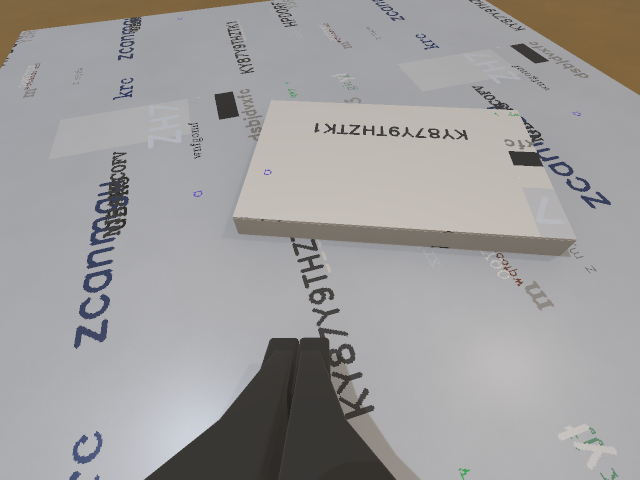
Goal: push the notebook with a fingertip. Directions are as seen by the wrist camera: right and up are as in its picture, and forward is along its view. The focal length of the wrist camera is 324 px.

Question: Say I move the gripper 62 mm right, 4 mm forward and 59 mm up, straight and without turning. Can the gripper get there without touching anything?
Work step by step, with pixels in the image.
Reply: Path of the gripper's tip: (299, 365) to (485, 187)
Height above the table: 8 mm to 38 mm
Nothing is in the way.
Answer: Yes.
